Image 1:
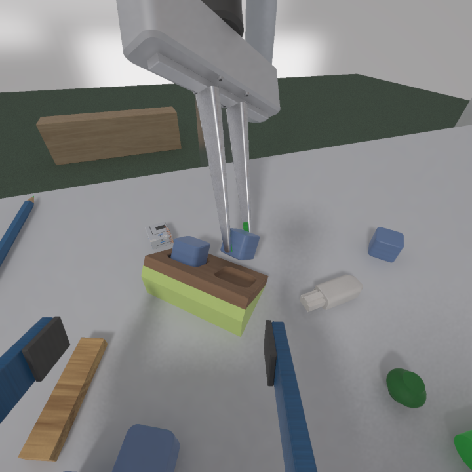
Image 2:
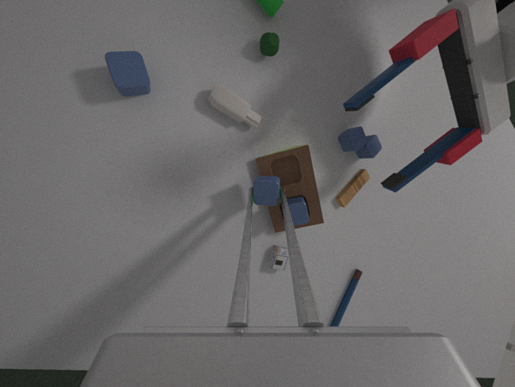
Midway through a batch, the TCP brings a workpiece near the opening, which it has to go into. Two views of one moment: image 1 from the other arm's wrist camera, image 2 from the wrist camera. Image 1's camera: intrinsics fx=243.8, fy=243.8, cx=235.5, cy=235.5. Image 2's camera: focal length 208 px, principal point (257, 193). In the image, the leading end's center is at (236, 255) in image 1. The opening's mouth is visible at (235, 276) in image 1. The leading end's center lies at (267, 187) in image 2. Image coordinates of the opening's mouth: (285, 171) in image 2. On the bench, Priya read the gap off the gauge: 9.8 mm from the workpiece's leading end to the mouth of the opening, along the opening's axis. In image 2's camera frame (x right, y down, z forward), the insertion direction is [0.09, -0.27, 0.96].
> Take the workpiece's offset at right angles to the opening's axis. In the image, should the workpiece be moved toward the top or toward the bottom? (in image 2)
Top
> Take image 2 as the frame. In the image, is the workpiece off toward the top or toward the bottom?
Bottom
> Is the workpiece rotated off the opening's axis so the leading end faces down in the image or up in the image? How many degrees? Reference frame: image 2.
1° up
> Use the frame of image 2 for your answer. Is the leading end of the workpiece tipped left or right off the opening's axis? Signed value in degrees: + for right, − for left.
4
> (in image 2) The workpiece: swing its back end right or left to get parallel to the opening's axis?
right
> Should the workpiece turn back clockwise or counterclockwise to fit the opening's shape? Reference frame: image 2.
counterclockwise
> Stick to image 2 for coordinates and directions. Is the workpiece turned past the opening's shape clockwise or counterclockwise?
clockwise
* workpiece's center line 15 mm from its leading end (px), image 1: (241, 238)
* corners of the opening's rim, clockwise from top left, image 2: (269, 161), (296, 154), (302, 181), (275, 187)
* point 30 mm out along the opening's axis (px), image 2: (287, 177)
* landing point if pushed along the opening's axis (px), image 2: (268, 185)
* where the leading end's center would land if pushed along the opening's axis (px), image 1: (234, 265)
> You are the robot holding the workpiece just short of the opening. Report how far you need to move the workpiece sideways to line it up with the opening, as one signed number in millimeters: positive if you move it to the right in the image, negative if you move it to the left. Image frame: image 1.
+3.4 mm
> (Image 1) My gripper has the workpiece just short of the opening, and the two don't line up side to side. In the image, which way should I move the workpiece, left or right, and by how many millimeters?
Right, 3.4 mm
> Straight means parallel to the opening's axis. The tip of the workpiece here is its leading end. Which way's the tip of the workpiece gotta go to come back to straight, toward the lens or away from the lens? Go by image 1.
Away
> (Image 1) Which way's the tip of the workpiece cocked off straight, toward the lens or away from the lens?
Toward
